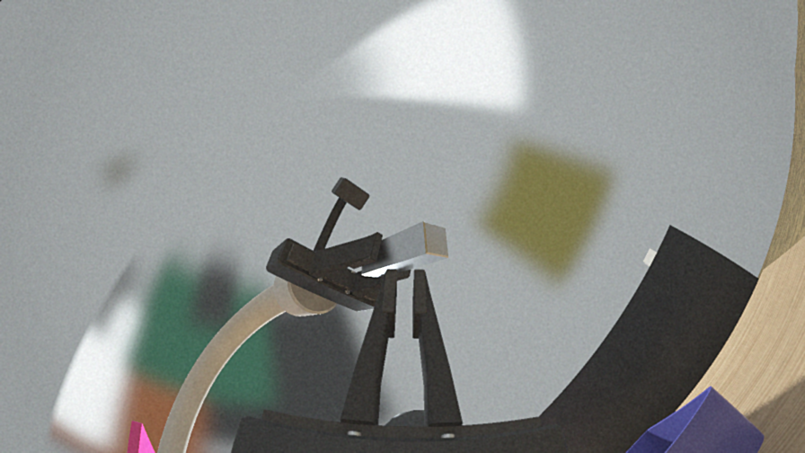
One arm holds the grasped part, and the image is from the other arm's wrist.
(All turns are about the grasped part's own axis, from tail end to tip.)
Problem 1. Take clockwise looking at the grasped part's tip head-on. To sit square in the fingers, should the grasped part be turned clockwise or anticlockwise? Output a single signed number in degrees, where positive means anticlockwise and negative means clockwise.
-18.0
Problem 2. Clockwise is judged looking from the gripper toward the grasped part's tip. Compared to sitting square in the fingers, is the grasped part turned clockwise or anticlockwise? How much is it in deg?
Clockwise, 18.0°
